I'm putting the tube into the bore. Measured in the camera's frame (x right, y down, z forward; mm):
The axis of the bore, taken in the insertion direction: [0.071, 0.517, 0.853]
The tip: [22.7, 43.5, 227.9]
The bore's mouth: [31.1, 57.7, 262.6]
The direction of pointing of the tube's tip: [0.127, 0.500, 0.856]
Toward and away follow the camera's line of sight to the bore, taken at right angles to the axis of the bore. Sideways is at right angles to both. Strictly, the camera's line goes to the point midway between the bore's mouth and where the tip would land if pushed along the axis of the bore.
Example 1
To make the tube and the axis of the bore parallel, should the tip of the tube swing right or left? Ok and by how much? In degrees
3 degrees left

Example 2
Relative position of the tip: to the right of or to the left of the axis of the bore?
left

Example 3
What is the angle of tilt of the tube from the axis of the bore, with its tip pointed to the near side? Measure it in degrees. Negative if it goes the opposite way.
-1

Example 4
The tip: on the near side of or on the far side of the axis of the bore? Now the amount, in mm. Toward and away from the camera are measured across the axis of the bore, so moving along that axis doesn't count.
6.4 mm to the near side
